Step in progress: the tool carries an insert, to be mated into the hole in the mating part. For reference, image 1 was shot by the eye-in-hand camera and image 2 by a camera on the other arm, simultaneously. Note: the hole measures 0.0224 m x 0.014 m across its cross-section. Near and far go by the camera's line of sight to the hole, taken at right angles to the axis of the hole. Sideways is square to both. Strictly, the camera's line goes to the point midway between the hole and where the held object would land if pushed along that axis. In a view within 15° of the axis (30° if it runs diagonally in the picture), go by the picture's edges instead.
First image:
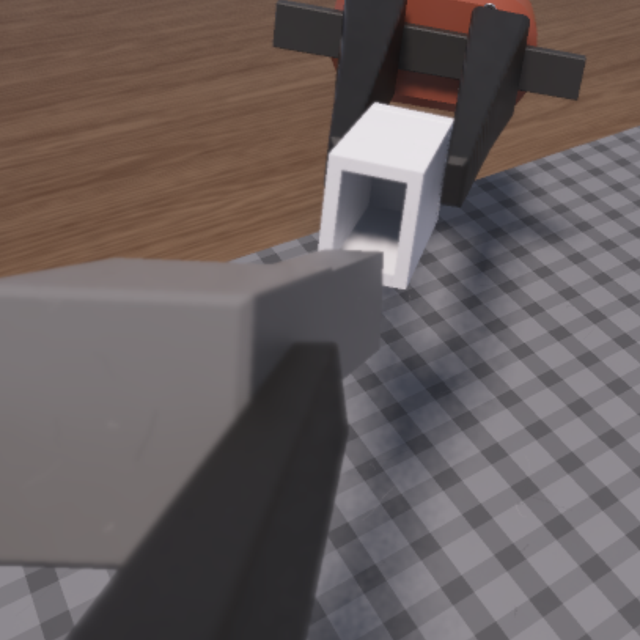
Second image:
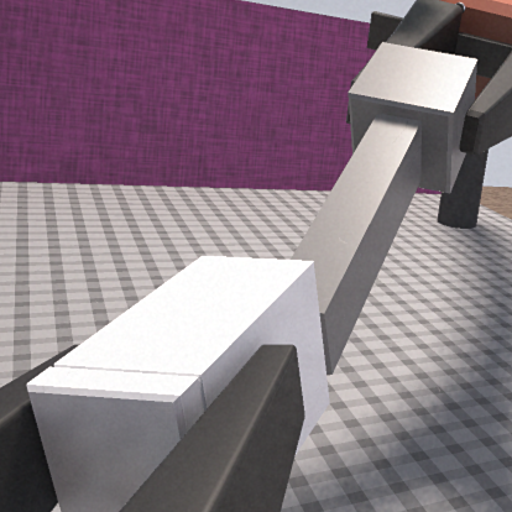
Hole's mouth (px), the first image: (368, 223)
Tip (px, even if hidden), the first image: (353, 298)
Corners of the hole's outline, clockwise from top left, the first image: (341, 169), (407, 183), (394, 275), (330, 263)
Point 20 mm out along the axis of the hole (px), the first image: (342, 265)
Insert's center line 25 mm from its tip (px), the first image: (317, 317)
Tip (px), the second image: (298, 342)
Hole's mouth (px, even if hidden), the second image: (267, 331)
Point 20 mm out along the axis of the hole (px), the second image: (314, 281)
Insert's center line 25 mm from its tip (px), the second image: (343, 255)
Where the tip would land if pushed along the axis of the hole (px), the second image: (265, 382)
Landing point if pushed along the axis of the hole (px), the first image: (370, 268)

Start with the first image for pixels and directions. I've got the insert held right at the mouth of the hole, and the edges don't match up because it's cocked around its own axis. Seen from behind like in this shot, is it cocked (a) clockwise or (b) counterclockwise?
b

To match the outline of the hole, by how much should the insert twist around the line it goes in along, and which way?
Clockwise, 9°.

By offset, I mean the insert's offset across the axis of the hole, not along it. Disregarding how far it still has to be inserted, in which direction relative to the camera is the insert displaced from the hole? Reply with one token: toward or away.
away

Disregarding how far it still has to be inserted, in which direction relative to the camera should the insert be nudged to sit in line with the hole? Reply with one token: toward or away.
toward

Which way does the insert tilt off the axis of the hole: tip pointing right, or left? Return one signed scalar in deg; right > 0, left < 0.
+10

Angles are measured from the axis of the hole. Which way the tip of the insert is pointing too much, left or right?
It points too much to the right.

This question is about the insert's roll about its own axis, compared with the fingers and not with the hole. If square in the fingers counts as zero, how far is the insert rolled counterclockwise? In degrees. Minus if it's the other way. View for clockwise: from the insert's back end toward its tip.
-3

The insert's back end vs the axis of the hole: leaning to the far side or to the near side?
Near side

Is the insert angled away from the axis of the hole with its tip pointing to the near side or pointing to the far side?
Far side

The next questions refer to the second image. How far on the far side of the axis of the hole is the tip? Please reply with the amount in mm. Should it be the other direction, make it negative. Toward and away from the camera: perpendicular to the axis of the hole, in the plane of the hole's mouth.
+9.1

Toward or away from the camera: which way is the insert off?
Away from the camera
